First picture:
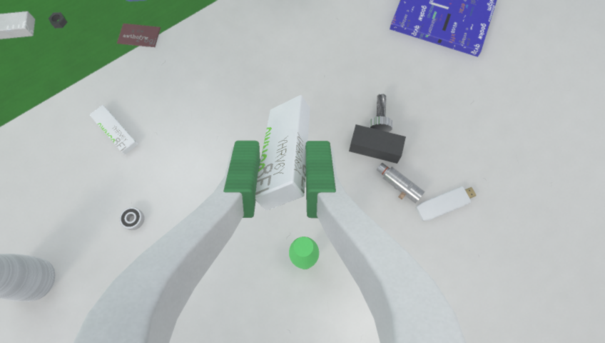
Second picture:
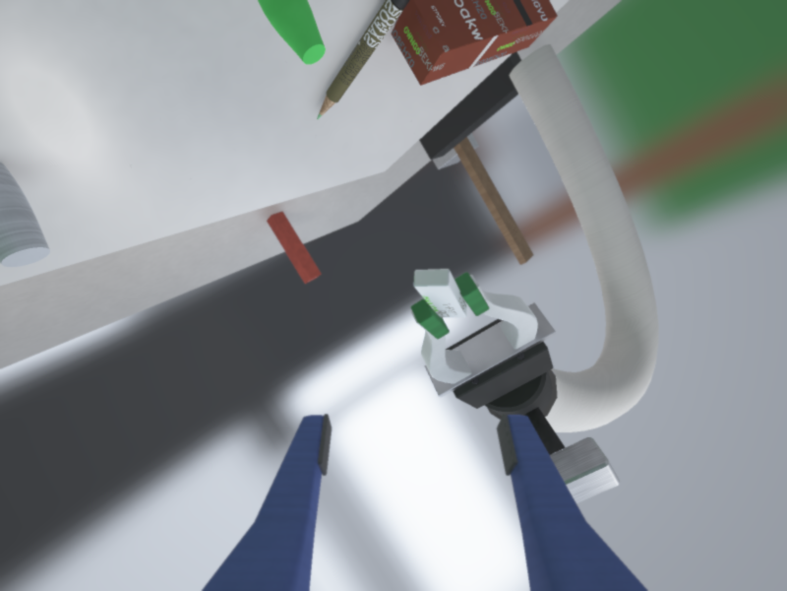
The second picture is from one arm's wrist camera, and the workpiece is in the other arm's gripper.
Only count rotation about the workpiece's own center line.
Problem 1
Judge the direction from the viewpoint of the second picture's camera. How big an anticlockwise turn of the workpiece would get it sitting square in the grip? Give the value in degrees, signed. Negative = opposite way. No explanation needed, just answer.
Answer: +31
